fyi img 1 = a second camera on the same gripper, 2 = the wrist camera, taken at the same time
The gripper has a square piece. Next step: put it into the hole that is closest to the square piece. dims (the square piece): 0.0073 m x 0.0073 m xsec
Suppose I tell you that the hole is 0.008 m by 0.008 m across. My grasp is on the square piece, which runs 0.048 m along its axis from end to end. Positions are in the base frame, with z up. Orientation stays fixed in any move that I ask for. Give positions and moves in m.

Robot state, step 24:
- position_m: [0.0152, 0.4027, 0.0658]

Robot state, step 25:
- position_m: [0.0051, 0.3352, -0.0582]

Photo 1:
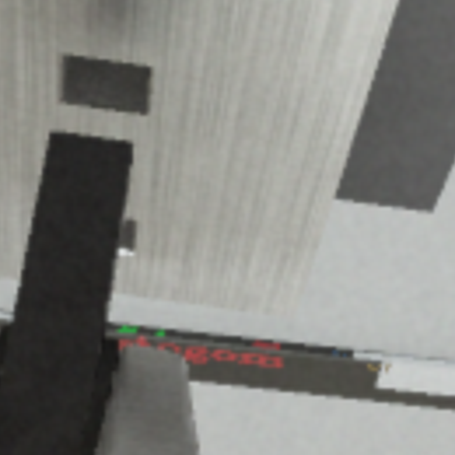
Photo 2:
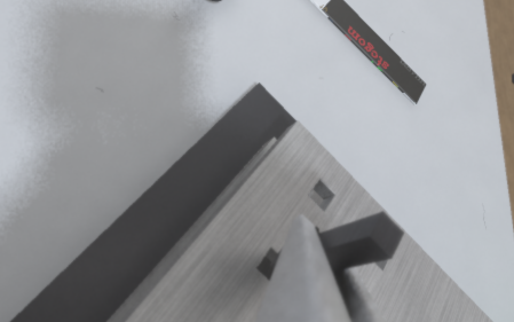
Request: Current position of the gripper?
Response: [0.0051, 0.3352, -0.0582]

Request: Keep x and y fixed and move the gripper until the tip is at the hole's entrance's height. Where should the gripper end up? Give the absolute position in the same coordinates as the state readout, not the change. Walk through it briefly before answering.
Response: Now at [0.0051, 0.3352, -0.0582]
Move by [0.0000, 0.0000, -0.0075]
x: 0.0051 + 0.0000 = 0.0051
y: 0.3352 + 0.0000 = 0.3352
z: -0.0582 - 0.0075 = -0.0657
Final answer: [0.0051, 0.3352, -0.0657]

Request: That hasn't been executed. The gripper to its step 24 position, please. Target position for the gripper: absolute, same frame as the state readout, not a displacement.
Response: [0.0152, 0.4027, 0.0658]
